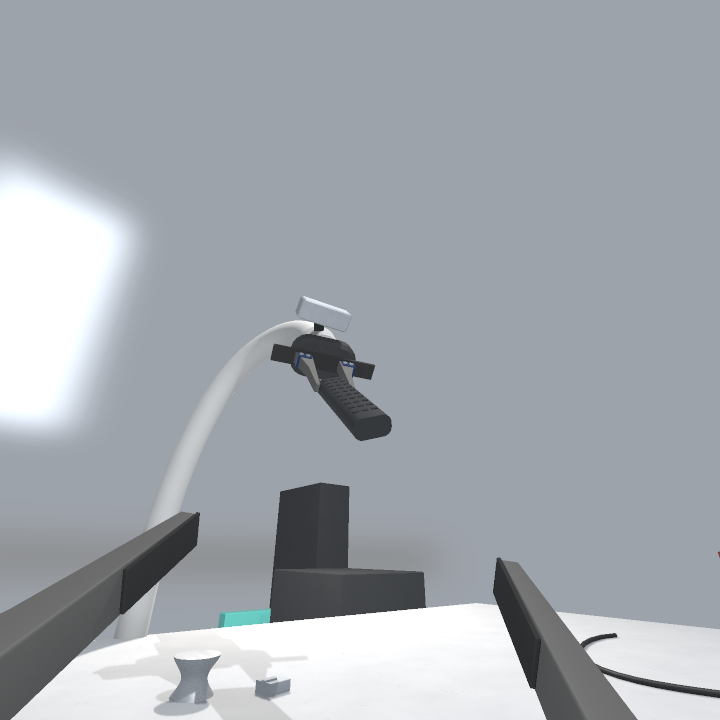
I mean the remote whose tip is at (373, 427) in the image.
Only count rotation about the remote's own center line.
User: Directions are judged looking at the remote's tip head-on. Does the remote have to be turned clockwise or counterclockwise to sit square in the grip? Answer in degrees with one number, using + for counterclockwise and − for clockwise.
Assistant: -19.0
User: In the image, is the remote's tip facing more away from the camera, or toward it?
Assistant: Toward
